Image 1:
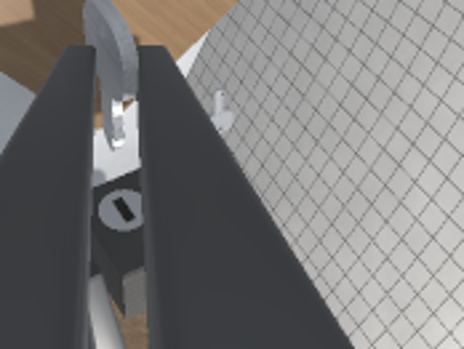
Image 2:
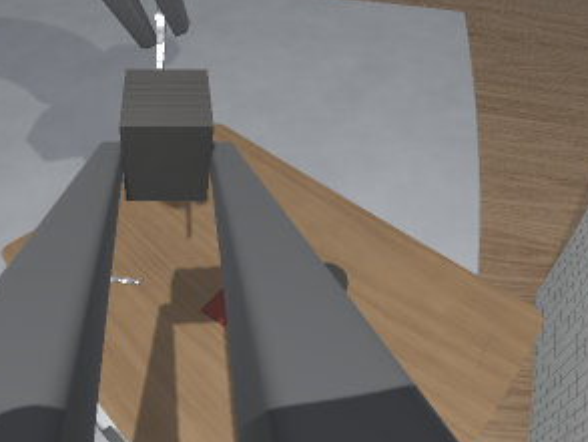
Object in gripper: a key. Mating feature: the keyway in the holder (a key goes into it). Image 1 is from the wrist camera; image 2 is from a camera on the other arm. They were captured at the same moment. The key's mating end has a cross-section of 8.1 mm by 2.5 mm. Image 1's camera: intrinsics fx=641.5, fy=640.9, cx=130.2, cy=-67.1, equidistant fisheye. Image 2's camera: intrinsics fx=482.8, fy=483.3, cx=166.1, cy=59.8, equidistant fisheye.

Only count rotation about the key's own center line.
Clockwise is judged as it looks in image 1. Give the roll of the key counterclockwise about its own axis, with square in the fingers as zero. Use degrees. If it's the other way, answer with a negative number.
25

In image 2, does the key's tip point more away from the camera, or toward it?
toward
